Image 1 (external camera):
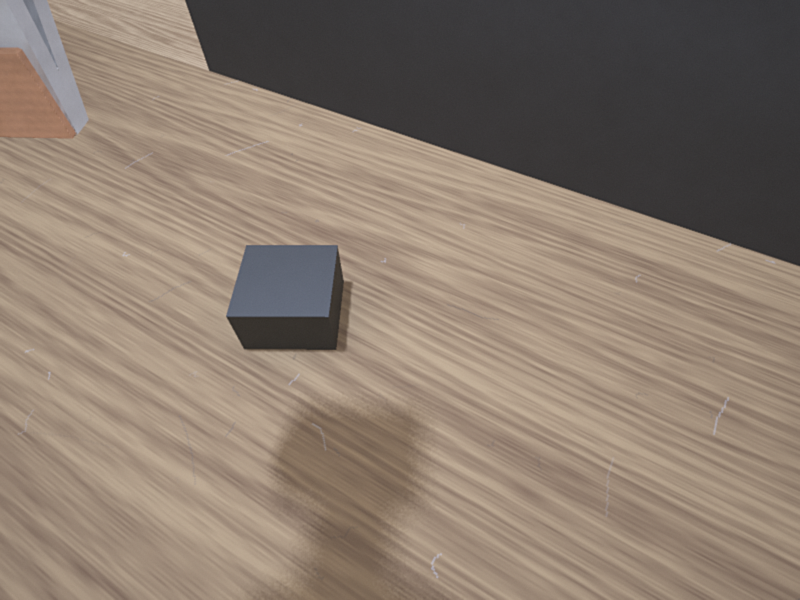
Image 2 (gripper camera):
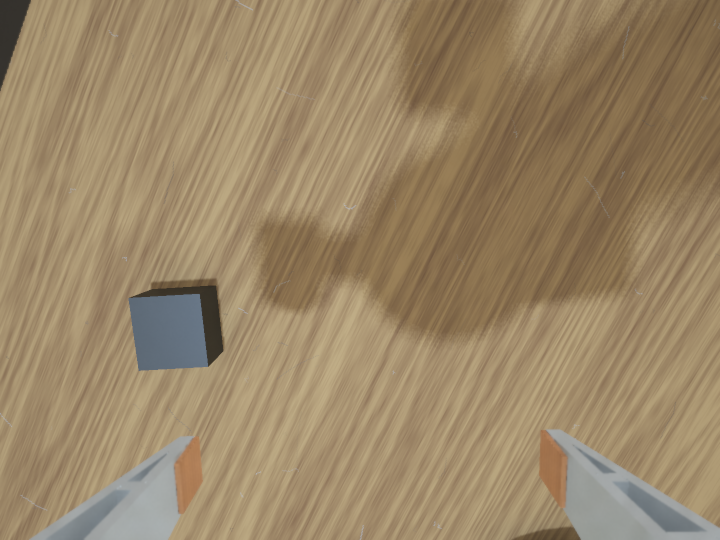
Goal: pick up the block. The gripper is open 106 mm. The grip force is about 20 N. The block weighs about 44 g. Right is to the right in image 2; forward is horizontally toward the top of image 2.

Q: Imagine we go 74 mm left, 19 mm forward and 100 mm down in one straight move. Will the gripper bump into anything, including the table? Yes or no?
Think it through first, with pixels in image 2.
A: Path of the gripper's tip: (369, 455) to (229, 316)
Height above the table: 142 mm to 41 mm
Nothing is in the way.
Answer: No
